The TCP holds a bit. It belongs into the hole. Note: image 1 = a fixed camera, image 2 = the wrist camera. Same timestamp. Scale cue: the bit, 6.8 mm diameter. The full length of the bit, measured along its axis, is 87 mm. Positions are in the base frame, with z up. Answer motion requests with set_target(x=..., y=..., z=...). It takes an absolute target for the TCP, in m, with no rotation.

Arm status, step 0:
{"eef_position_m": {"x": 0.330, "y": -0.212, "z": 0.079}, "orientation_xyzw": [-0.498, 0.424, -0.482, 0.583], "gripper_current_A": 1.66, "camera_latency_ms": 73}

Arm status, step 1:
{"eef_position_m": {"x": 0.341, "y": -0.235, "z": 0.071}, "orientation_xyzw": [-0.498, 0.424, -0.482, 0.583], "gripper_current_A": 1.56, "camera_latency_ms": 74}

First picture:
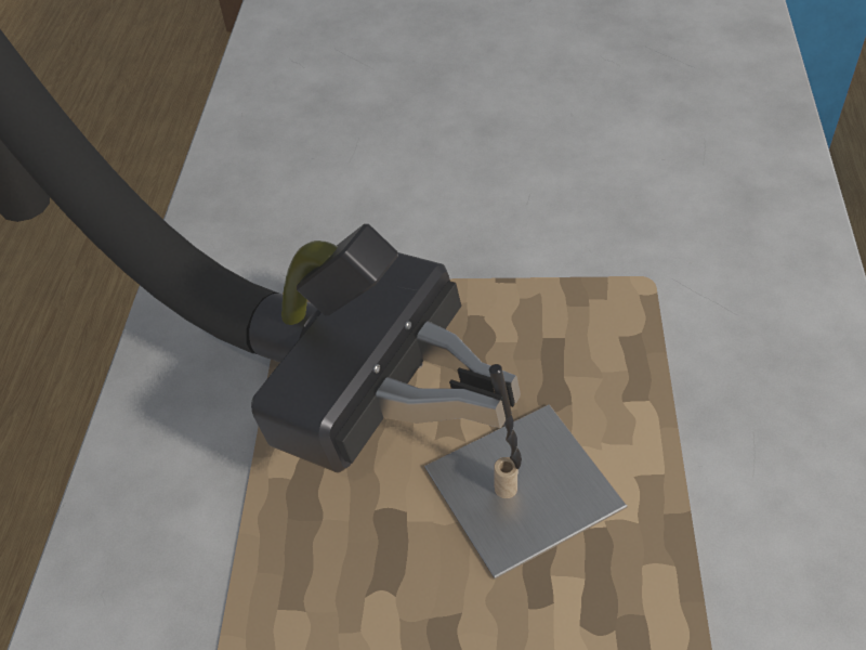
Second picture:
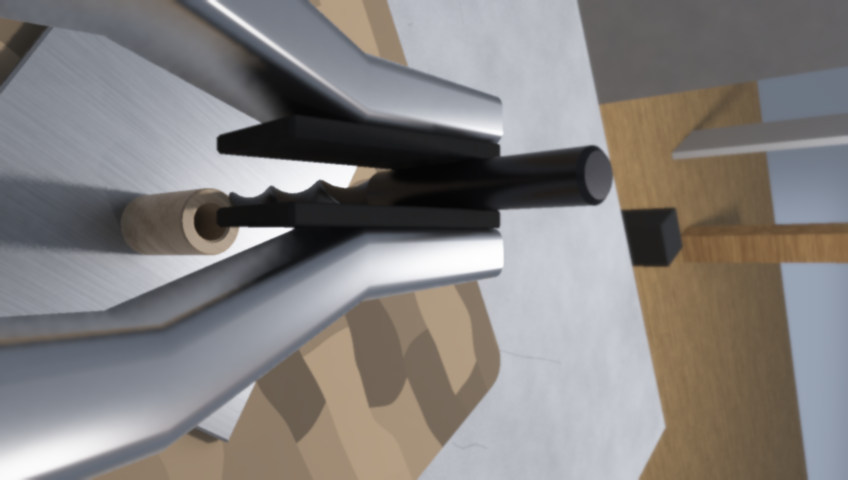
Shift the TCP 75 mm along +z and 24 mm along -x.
set_target(x=0.317, y=-0.235, z=0.146)
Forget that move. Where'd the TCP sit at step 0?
{"x": 0.330, "y": -0.212, "z": 0.079}
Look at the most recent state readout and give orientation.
[-0.498, 0.424, -0.482, 0.583]
